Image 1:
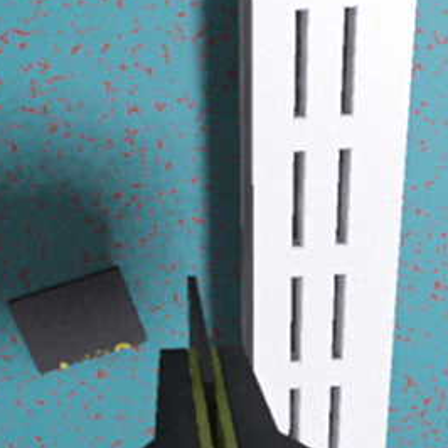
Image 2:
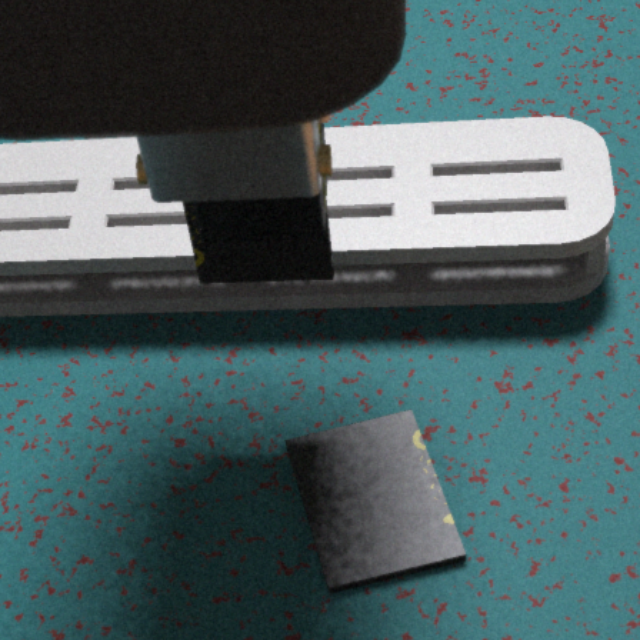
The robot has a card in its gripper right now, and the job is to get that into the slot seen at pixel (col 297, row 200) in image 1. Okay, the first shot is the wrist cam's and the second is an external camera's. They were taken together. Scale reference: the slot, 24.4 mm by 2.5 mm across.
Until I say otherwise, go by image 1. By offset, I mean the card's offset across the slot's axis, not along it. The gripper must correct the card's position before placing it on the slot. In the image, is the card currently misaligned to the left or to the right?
To the left
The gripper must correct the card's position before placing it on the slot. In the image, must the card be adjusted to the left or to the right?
To the right
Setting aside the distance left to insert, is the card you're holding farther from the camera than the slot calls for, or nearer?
Farther
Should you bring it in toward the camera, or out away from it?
In toward the camera
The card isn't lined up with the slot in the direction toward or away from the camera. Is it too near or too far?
Too far
